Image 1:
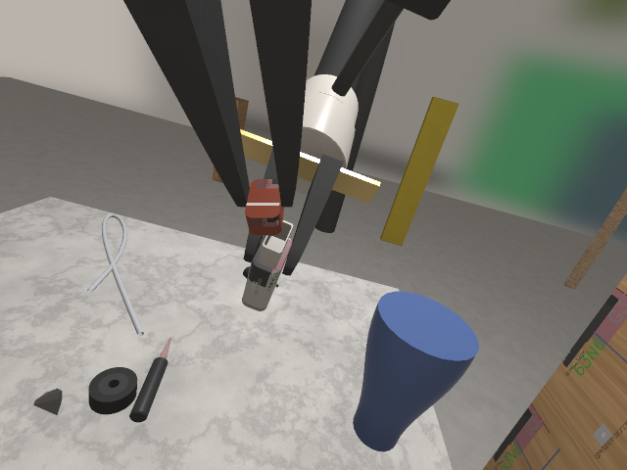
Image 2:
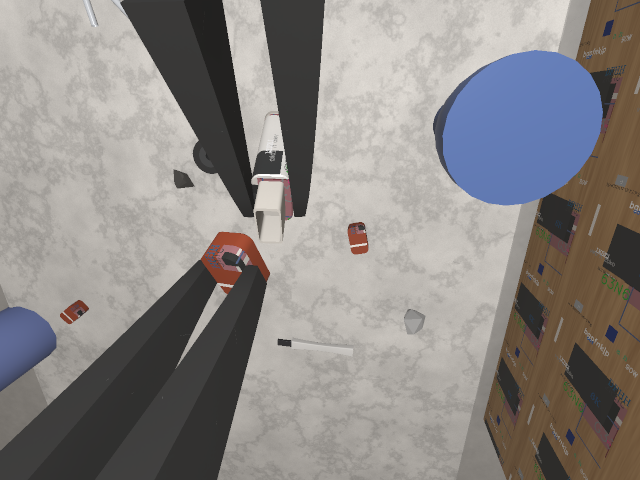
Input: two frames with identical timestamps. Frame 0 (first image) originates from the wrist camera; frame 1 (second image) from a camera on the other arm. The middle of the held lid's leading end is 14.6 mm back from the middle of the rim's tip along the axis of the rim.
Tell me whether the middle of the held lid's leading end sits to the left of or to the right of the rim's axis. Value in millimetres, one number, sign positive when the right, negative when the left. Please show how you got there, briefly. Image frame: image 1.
Leading end at (267, 215), rim at (278, 234)
Gap along the axis ≈ 14.6 mm
Pushed straight on, it lands at (263, 231)
Its miss has a component of 15.4 px to the left
Scale that way ≈ 1.79 px/mm
Offset = 15.4 / 1.79 = 8.6 mm
Answer: -8.6
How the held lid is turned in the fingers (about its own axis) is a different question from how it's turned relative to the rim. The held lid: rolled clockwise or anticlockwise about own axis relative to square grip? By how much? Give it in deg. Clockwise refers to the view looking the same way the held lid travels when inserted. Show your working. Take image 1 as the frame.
Across its leading end, its midline runs from (251, 215) to (283, 215)
Square in the fingers, that would run from (251, 215) to (283, 215)
So it's rolled about 0°
Answer: 0°
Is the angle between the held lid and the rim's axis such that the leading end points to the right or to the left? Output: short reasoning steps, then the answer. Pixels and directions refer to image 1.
Leading end at (267, 215)
10 mm back along its center line: (265, 201)
If it were straight, that would be at (270, 203)
The difference has a component of 5.7 px to the left
At about 2.01 px/mm, that's 5.7 / 2.01 = 2.8 mm
Its rear end leans asin(2.8 / 10) = 16° that way, so its leading end points to the right
Answer: Right
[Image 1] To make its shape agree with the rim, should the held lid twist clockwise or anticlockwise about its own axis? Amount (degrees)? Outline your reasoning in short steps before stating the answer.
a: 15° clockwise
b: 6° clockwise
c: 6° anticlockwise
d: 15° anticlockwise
Across its leading end, its midline runs from (251, 215) to (283, 215)
Matched to the rim, that would run from (252, 212) to (282, 218)
So it's rolled about 15° anticlockwise
Answer: a
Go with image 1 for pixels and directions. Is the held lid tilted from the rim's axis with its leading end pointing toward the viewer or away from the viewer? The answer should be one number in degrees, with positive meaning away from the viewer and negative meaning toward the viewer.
-1
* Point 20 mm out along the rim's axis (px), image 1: (285, 212)
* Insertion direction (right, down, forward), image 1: [-0.27, 0.57, 0.77]
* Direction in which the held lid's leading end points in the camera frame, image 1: [0.01, 0.65, 0.76]
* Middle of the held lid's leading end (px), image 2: (245, 255)
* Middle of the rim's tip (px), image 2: (268, 227)
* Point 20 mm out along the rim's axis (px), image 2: (263, 263)
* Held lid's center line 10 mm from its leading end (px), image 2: (234, 274)
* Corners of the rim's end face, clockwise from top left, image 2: (252, 208), (280, 209), (282, 243), (258, 243)
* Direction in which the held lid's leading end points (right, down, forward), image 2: [0.30, -0.73, 0.61]
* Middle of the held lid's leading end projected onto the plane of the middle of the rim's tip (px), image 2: (250, 229)
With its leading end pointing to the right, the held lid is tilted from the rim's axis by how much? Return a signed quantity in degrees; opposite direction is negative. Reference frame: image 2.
16
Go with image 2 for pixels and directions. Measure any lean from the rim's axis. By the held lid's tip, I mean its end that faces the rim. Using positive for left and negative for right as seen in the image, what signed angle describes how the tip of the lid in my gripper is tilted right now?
-16°
